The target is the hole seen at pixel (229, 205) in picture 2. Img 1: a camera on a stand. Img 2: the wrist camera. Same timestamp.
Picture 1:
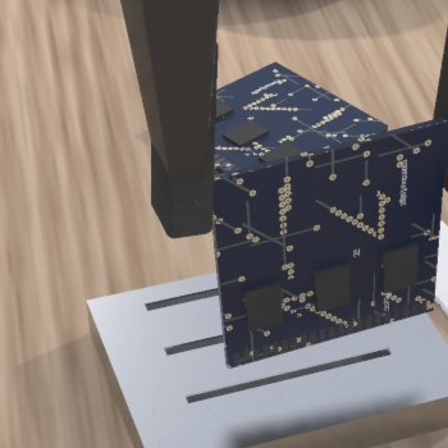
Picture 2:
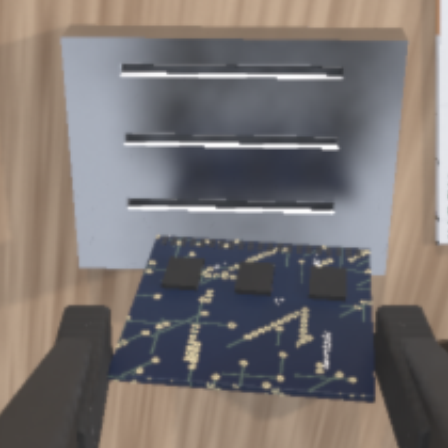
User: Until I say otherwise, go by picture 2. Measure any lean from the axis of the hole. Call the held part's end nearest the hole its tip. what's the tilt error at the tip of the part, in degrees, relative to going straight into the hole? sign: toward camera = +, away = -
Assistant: +2.5°
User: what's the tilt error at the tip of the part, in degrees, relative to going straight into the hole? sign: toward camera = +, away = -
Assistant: +2.5°
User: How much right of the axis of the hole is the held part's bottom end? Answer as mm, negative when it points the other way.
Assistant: 7.3
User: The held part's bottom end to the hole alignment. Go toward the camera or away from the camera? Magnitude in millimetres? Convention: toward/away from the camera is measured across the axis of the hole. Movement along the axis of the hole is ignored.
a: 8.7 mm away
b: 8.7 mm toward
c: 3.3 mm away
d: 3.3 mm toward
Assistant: d
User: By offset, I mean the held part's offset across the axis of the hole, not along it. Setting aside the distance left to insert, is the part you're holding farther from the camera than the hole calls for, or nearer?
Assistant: Farther
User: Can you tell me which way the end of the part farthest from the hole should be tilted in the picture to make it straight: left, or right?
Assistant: Right
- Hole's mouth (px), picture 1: [290, 374]
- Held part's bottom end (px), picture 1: [331, 337]
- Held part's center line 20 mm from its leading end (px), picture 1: [330, 263]
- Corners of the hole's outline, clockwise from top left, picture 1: [186, 395], [387, 347], [390, 353], [189, 402]
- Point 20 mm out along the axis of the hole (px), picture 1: [292, 301]
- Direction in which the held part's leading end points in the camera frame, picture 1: [0.04, 0.66, 0.75]
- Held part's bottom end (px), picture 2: [261, 244]
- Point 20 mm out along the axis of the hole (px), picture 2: [225, 248]
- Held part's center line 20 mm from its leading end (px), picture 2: [253, 297]
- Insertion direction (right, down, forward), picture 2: [0.07, -0.47, 0.88]
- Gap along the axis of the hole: 11.3 mm
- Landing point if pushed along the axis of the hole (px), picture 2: [262, 220]
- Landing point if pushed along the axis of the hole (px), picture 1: [328, 377]
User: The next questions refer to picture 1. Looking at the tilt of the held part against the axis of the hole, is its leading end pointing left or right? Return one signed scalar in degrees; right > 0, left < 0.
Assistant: 2.9
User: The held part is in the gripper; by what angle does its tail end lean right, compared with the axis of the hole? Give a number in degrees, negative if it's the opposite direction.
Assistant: -2.9
